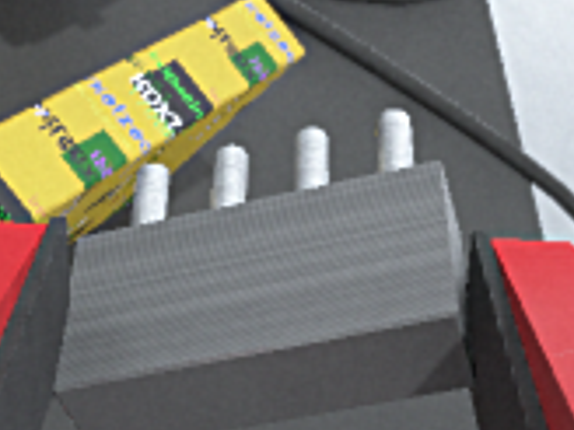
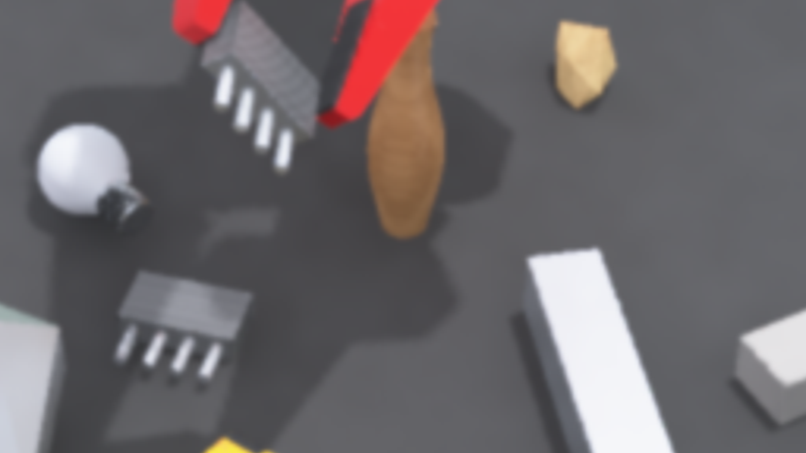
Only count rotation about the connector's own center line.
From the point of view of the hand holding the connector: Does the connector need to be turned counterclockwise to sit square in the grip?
No
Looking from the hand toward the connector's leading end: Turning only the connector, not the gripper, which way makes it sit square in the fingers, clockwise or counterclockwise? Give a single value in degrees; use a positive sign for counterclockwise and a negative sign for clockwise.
-18
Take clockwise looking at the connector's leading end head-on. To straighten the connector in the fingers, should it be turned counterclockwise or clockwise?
Counterclockwise
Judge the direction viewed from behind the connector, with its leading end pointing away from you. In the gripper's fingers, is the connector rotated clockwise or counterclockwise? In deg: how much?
Counterclockwise, 18°
